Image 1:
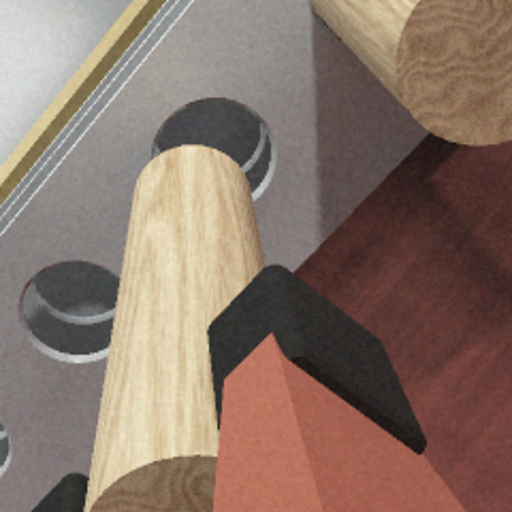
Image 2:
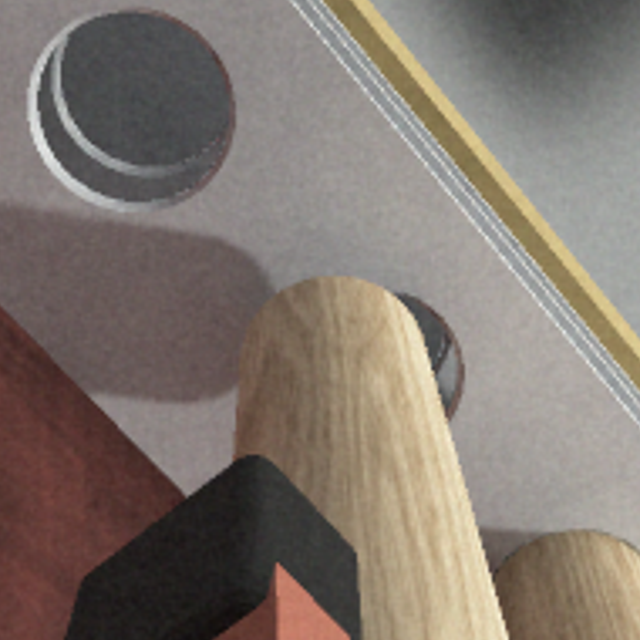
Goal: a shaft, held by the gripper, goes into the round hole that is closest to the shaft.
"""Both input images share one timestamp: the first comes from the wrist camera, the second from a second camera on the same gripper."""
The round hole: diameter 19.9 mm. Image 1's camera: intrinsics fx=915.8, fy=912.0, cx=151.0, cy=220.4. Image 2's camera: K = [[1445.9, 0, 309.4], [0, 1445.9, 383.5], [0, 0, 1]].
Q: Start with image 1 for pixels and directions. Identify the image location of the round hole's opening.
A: [213, 158]
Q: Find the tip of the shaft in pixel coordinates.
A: [192, 201]
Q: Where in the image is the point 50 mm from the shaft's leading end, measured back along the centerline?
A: [194, 358]
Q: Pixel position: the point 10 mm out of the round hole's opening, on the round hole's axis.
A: [217, 178]
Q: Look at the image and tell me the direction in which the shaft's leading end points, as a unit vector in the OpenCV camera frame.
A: [0.04, -0.38, 0.93]
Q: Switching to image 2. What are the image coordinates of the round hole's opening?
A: [368, 377]
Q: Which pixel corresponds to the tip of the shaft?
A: [332, 365]
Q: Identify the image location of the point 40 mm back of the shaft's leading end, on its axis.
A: [351, 542]
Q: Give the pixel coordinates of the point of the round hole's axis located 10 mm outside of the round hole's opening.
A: [371, 414]
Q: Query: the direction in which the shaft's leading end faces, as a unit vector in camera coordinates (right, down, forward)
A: [-0.02, -0.36, 0.93]
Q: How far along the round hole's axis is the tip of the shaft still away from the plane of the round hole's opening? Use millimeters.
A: 7.8 mm
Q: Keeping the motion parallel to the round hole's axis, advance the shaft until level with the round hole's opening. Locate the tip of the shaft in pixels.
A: [331, 338]
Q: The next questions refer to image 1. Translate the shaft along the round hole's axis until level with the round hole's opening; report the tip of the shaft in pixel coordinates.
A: [190, 185]
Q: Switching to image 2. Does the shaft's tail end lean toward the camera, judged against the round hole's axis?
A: yes
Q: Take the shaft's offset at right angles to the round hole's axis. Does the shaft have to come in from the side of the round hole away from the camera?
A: No
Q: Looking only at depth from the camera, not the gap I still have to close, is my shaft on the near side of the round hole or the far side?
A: It's on the near side.
